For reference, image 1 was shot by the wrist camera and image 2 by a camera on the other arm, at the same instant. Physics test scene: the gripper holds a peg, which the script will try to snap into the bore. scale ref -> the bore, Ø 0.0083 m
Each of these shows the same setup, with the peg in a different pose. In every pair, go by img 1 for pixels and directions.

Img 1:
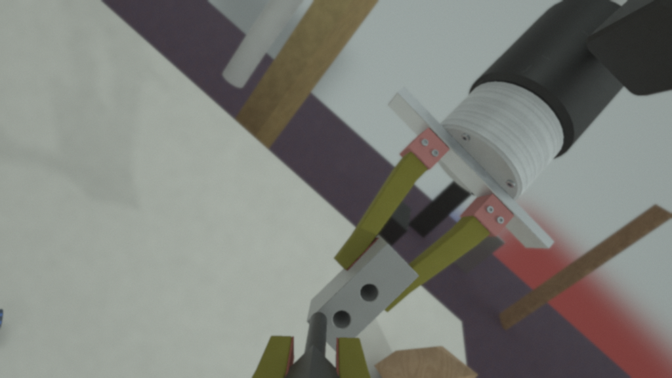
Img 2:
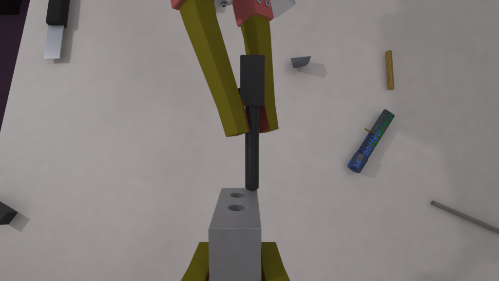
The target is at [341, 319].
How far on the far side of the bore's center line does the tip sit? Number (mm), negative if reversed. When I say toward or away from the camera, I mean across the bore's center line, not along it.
0.0
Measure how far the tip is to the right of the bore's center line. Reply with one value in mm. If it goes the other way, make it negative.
-10.5
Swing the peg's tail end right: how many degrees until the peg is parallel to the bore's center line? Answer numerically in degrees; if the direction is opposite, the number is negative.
0
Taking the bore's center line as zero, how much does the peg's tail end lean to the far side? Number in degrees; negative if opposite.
0
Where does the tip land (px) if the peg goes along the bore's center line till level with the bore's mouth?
[318, 319]
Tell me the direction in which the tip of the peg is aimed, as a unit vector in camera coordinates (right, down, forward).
[0.00, 0.01, 1.00]

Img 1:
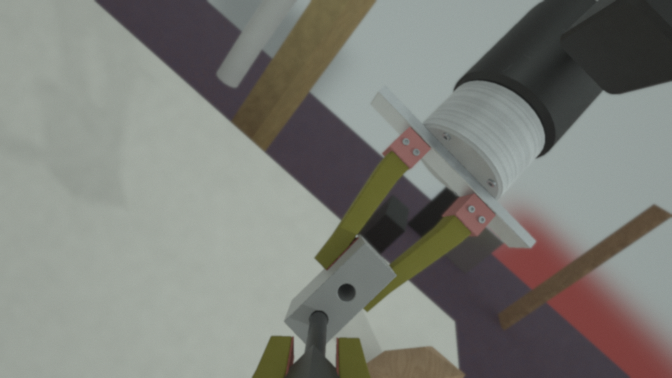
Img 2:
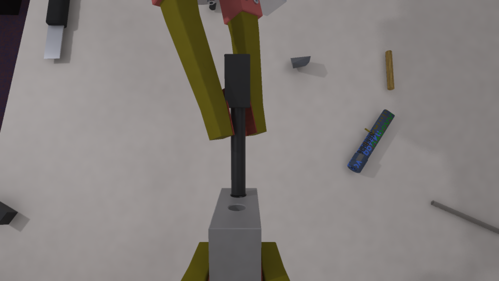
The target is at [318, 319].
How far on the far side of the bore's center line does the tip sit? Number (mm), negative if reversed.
0.0
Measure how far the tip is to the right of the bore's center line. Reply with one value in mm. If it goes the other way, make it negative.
0.0
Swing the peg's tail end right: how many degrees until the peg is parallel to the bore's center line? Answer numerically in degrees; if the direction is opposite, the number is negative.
0
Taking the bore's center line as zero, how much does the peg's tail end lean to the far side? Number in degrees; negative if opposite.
0
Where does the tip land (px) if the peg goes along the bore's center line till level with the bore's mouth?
[318, 319]
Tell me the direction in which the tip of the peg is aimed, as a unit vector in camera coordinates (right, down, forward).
[0.00, 0.01, 1.00]

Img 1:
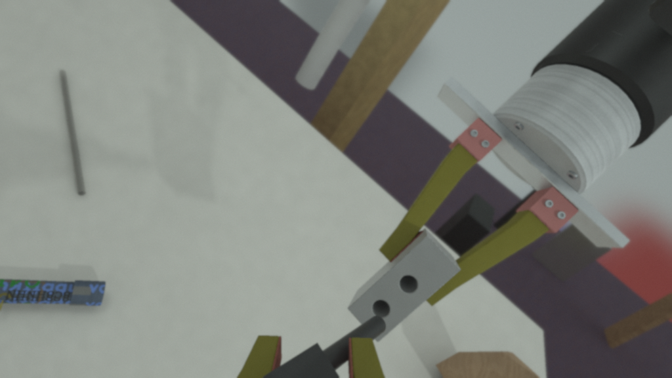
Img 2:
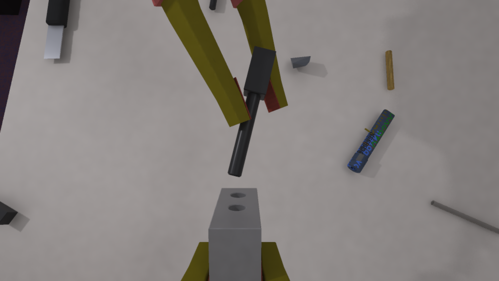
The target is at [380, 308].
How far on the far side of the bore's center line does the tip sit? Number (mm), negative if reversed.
3.4
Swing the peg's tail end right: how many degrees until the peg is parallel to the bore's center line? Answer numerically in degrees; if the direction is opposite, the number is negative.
19
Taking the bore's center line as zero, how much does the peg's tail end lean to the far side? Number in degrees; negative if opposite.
6
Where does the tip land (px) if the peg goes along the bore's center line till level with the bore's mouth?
[380, 316]
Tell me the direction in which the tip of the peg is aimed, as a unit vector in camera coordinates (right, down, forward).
[0.54, 0.00, 0.84]

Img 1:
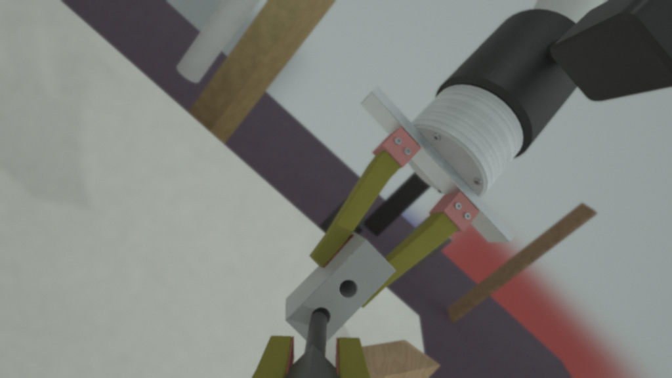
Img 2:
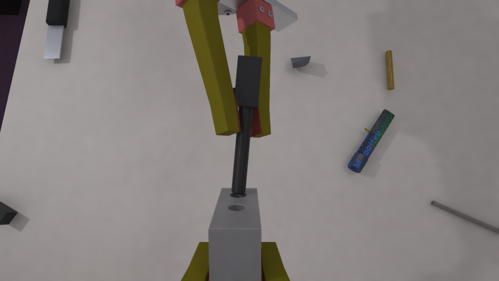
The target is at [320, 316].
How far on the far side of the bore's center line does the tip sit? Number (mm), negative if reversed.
0.9
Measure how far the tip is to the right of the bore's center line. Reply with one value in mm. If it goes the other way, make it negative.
-1.3
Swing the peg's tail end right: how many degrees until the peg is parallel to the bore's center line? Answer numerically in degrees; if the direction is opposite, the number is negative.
7
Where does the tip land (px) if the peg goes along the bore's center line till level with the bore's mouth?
[318, 319]
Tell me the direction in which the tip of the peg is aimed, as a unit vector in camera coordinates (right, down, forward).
[0.00, 0.01, 1.00]
